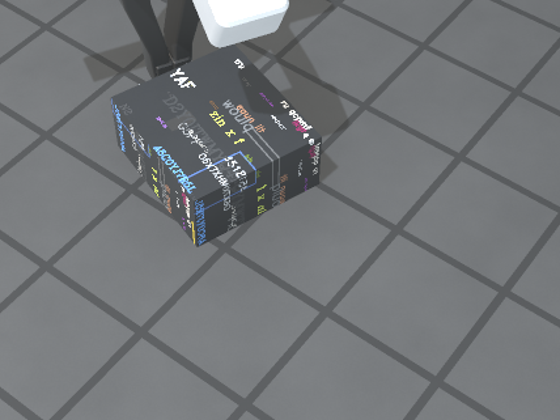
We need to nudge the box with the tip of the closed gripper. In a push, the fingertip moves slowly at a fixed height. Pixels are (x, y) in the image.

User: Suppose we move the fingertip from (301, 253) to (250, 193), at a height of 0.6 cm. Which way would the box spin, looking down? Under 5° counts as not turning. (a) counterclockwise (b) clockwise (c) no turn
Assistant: c
